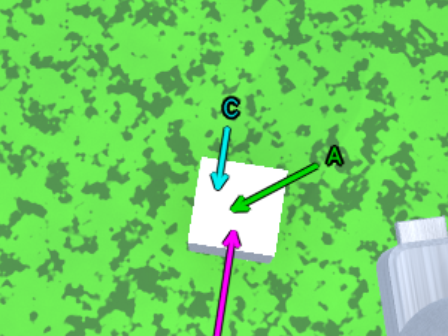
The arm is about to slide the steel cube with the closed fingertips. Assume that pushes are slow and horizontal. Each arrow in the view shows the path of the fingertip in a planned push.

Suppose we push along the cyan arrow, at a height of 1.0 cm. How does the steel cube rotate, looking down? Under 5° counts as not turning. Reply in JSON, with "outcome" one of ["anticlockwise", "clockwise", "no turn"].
{"outcome": "anticlockwise"}
